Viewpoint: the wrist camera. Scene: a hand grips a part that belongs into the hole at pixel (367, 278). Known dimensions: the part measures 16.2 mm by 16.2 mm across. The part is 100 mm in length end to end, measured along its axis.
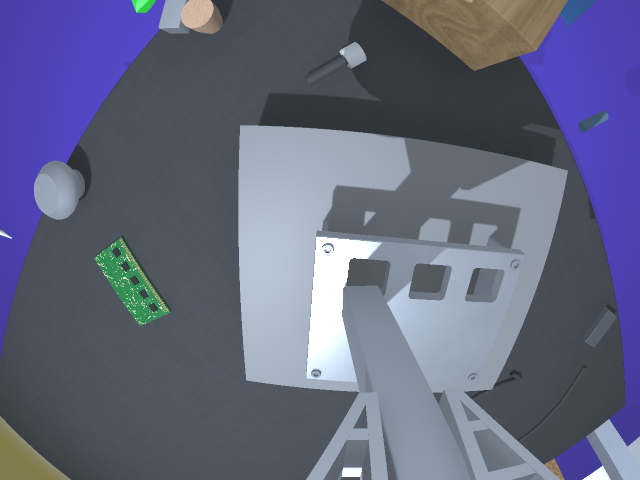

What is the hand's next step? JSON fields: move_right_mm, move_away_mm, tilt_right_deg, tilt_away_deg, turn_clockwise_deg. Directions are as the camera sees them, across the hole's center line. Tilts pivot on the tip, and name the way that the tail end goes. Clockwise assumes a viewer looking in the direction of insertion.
{"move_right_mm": 5.1, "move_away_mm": -10.5, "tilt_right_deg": -7, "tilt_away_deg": 2, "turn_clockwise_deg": 4}

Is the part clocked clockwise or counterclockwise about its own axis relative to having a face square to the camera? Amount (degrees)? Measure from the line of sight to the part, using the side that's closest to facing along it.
Clockwise, 21.1°
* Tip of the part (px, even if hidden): [359, 301]
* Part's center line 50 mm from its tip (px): [384, 370]
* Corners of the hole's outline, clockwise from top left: [349, 257], [391, 261], [384, 297], [345, 294]
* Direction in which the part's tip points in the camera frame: [-0.06, -0.29, 0.96]
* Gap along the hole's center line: 1.3 mm
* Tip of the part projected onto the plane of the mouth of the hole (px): [359, 299]
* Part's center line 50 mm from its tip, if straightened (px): [368, 377]
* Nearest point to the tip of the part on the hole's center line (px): [368, 279]
